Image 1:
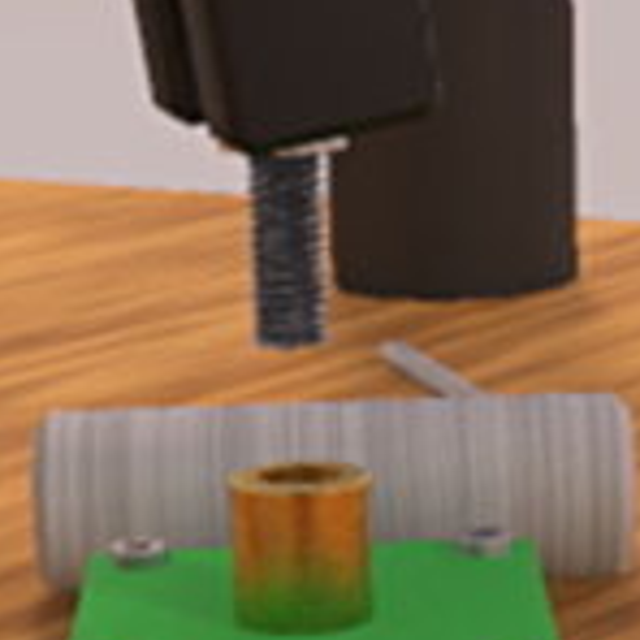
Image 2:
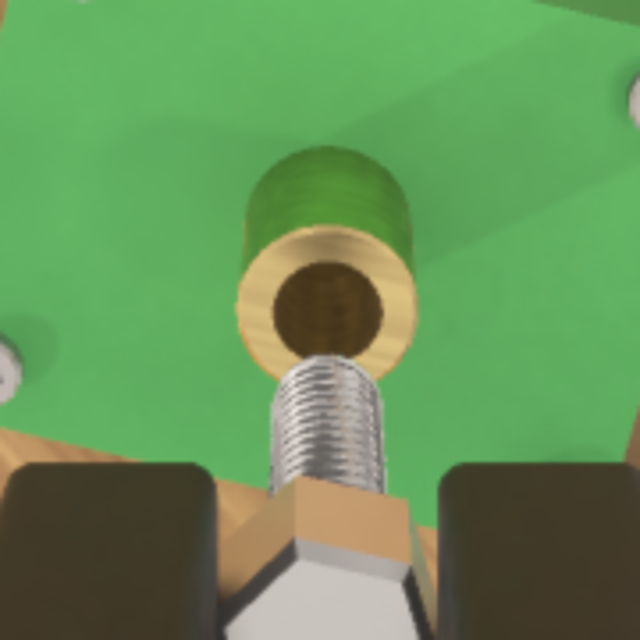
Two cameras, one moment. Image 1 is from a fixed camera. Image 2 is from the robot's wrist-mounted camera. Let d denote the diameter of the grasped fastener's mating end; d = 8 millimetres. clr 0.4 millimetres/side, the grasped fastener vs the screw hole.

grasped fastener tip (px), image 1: (290, 344)
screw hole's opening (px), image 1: (298, 475)
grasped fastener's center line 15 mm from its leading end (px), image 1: (285, 195)
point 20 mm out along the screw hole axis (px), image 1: (291, 279)
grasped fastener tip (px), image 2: (327, 402)
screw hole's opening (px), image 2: (327, 313)
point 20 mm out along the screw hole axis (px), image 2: (327, 458)
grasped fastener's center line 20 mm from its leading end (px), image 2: (327, 576)
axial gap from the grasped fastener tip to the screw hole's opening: 13.5 mm
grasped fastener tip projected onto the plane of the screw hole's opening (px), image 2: (327, 308)
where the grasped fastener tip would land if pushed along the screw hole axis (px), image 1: (295, 475)
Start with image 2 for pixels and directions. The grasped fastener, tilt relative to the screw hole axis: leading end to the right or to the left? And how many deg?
0 degrees
